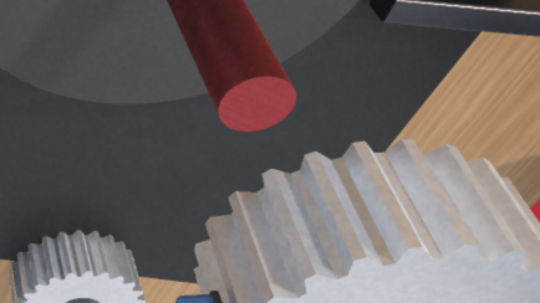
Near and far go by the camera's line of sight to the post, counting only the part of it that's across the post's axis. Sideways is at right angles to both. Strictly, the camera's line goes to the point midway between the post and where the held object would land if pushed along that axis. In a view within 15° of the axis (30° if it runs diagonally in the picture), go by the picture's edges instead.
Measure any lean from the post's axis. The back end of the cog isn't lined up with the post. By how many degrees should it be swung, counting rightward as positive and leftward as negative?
+3°
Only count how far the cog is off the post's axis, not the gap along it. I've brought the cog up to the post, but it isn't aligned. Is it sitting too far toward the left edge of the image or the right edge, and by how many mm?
The right edge, 2.4 mm
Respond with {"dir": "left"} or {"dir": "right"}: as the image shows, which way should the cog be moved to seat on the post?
{"dir": "left"}
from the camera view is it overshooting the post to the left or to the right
to the right
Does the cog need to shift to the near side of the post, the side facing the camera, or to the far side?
far
